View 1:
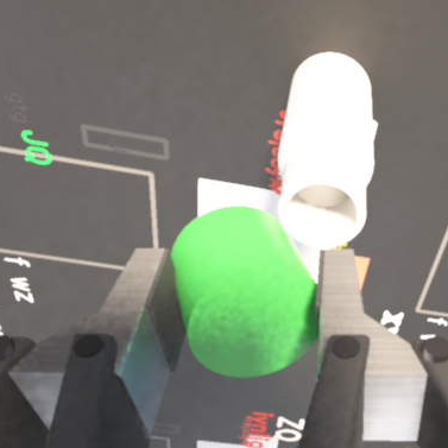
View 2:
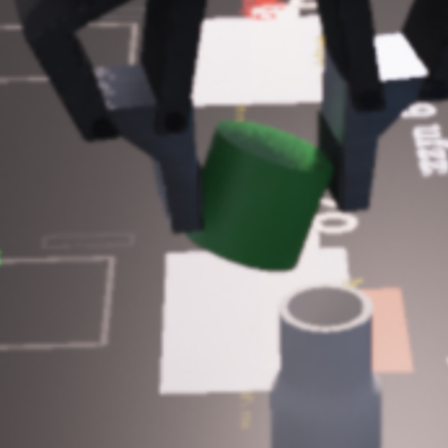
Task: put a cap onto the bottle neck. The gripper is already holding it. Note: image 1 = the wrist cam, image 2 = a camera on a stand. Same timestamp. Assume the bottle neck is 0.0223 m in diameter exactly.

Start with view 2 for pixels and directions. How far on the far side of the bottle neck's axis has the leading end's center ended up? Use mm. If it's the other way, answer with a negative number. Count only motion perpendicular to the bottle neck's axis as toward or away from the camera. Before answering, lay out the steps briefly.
View 2: leading end at [240, 246], bottle neck at [325, 306]
View 1: leading end at [233, 259], bottle neck at [322, 214]
Let g be the gap along the axis, d the offset away from view 2's camera, and s the offset to the right in view 2
s ≈ -19.4 mm
In view 2 it looks 13.8 mm out along the axis: 0.85 g + 0.52 d + 0.01 s = 13.8
In view 1 it looks 11.9 mm out along the axis: 0.59 g - 0.8 d + 0.09 s = 11.9
Solving: g = 18.5 mm, d = -3.4 mm
=> -3.4
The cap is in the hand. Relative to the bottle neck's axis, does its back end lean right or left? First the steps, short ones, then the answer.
Leading end at [240, 246]
20 mm back along its center line: [268, 165]
If it were straight, that would be at [237, 167]
The difference has a component of 30.9 px right
At about 4.51 px/mm, that's 30.9 / 4.51 = 6.9 mm
Its back end leans asin(6.9 / 20) = 20° that way, so its leading end points left
=> Right
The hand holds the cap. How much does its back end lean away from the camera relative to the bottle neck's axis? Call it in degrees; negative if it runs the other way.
11
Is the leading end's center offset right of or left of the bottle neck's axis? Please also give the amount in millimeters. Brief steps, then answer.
Leading end at [240, 246], bottle neck at [325, 306]
Gap along the axis ≈ 18.6 mm
Pushed straight on, it lands at [242, 315]
Its miss has a component of 83.0 px left
Scale that way ≈ 4.28 px/mm
Offset = 83.0 / 4.28 = 19.4 mm
=> 19.4 mm left
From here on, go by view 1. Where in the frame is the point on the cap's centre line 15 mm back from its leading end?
[248, 296]
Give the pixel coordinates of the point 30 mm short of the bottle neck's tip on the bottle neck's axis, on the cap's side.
[315, 296]
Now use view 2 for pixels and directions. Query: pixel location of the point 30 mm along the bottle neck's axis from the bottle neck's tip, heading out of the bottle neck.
[325, 192]
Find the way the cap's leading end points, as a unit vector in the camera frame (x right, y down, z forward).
[-0.32, 0.87, 0.37]
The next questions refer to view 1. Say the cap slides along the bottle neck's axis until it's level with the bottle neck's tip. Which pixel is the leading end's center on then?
[244, 211]
